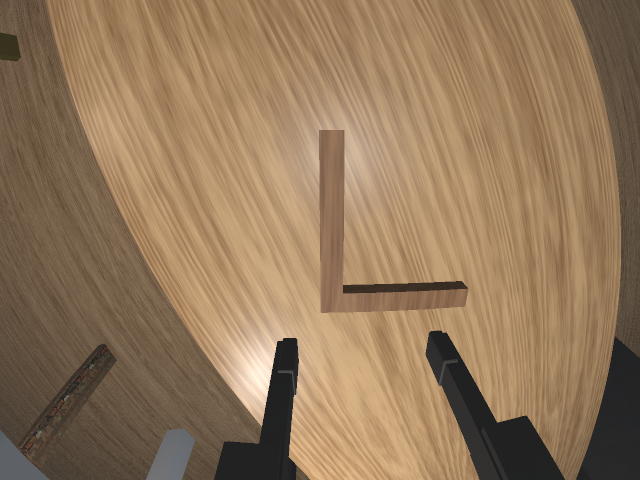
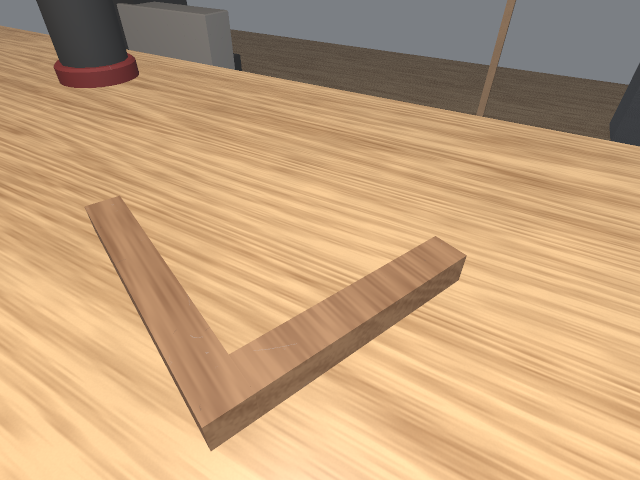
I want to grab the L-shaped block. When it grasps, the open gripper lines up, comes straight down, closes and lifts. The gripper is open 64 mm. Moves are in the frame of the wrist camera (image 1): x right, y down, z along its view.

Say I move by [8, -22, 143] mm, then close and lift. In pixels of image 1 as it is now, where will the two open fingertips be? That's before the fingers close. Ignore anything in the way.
[317, 274] and [386, 272]

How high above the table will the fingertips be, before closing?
7 mm

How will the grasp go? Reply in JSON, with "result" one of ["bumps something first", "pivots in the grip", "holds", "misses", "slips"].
{"result": "holds"}
